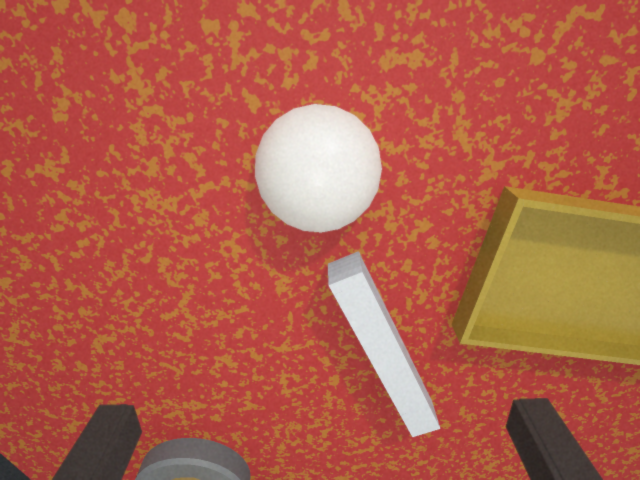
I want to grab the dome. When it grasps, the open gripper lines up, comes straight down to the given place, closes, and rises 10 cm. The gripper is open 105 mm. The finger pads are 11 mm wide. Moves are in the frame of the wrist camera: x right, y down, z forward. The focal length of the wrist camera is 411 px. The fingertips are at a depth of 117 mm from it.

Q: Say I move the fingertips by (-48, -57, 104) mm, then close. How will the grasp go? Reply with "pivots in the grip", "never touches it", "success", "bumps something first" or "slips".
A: bumps something first

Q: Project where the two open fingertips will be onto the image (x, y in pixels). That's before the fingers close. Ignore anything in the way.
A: (135, 228) and (330, 225)

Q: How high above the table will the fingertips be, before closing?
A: 16 mm
